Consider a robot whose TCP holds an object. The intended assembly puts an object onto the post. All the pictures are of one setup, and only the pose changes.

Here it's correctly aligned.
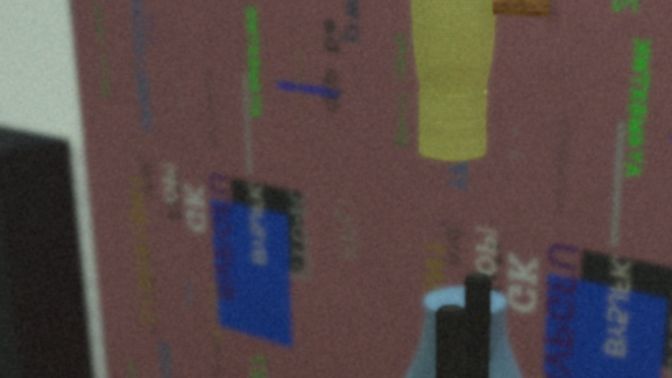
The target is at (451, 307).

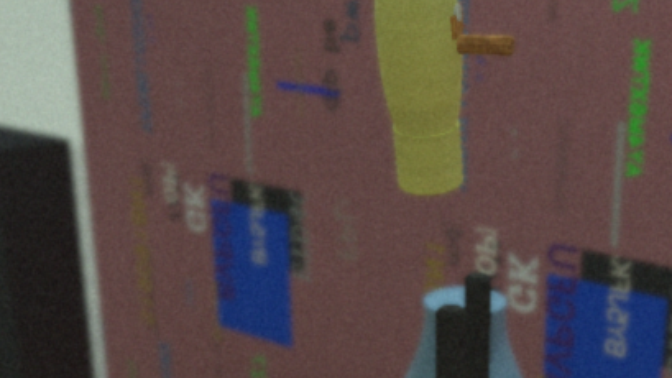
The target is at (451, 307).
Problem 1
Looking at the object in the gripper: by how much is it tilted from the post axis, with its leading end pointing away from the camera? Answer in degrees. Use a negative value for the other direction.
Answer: 11

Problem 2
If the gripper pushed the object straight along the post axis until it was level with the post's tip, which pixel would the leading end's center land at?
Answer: (430, 301)

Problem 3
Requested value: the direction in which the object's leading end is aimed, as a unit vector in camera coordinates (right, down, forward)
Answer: [0.05, 0.87, 0.48]

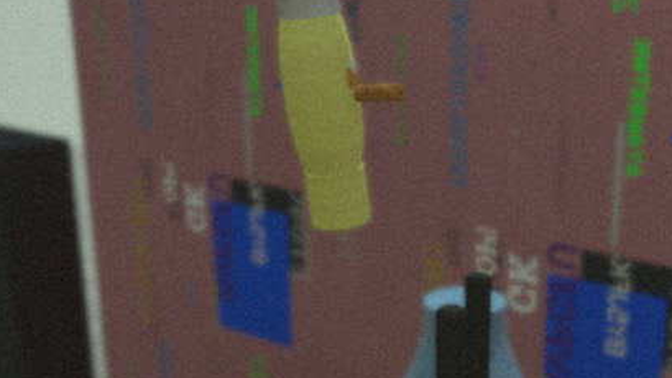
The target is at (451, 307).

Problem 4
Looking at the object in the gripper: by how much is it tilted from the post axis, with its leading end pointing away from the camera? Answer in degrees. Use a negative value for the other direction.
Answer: 5

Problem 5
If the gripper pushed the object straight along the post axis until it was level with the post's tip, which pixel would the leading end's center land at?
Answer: (343, 270)

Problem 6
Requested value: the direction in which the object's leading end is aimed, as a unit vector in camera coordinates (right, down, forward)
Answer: [0.09, 0.91, 0.40]

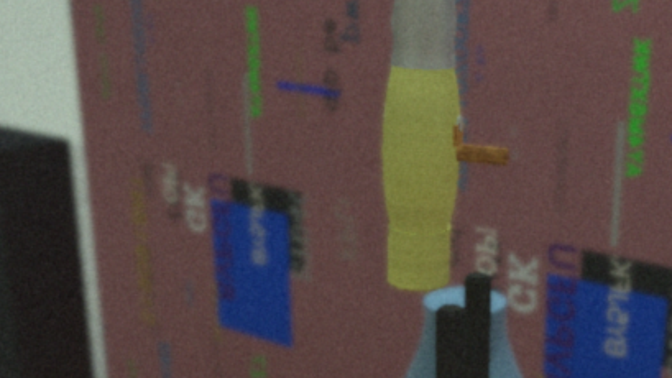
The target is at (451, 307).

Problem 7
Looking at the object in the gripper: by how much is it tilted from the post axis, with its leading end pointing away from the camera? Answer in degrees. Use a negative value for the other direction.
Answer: 0

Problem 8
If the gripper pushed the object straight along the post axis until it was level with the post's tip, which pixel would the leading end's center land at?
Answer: (418, 292)

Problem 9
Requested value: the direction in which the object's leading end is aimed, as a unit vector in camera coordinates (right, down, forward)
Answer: [-0.04, 0.95, 0.32]

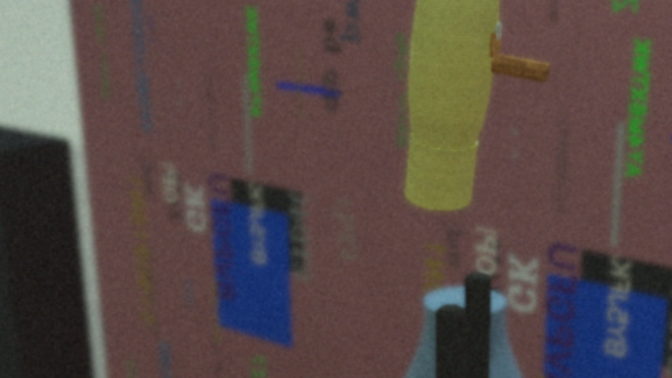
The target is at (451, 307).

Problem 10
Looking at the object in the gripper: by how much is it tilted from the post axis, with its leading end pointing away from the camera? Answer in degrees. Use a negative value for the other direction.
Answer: 8

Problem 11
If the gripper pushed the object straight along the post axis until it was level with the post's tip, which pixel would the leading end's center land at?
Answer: (437, 311)

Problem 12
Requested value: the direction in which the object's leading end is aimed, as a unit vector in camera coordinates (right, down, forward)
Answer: [-0.12, 0.89, 0.43]
